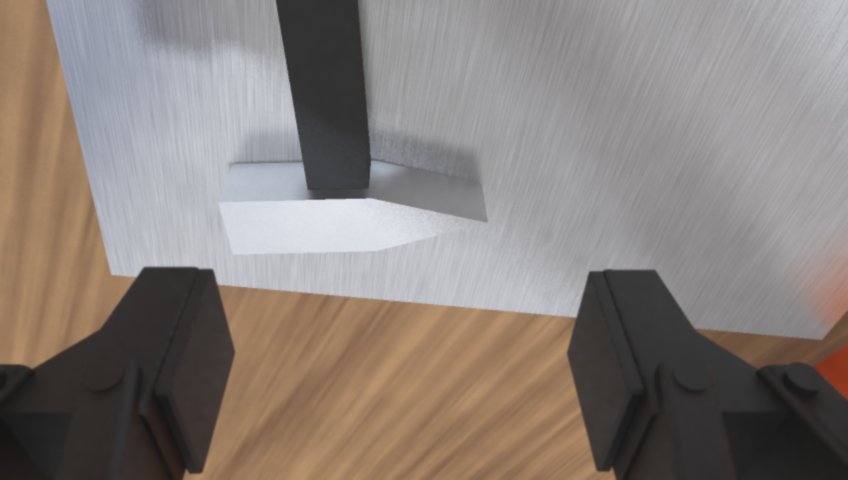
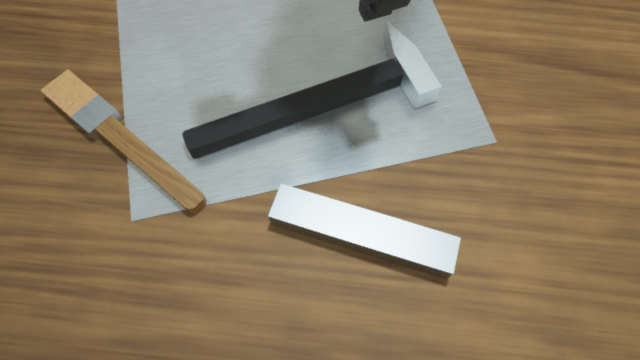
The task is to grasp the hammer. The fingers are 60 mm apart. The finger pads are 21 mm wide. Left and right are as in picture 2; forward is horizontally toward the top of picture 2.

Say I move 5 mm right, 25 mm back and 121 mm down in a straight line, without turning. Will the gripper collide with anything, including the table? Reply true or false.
true
